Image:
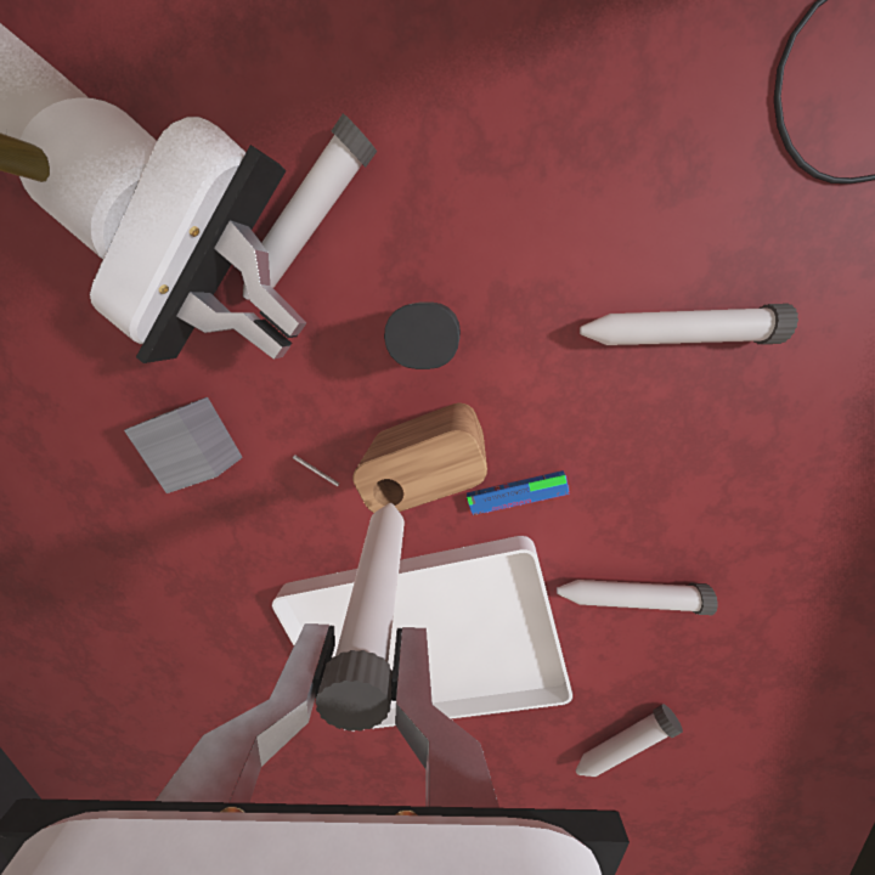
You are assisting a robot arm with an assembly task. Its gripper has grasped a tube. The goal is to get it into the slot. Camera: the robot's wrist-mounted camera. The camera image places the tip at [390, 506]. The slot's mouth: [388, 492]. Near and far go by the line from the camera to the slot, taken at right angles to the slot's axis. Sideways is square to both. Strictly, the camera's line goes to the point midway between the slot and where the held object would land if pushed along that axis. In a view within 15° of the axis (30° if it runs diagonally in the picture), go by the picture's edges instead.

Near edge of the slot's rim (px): [393, 479]
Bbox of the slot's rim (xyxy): [372, 478, 403, 506]
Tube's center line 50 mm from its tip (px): [379, 566]
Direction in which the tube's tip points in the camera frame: [-0.02, -0.37, 0.93]
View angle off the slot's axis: 31.4°
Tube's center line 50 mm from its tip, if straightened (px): [369, 565]
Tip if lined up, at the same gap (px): [384, 502]
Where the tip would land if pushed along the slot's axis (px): [393, 497]
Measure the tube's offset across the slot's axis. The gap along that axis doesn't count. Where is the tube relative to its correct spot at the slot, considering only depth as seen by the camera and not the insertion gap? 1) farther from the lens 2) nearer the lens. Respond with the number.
1
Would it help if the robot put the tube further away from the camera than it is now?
No
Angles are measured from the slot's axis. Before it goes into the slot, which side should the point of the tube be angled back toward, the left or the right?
It should be angled back toward the right.
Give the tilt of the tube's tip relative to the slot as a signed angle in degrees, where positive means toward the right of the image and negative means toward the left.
-4.9°
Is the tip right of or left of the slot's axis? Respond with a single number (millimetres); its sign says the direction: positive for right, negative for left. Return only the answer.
+4
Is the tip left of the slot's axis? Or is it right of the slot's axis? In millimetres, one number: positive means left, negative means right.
-4
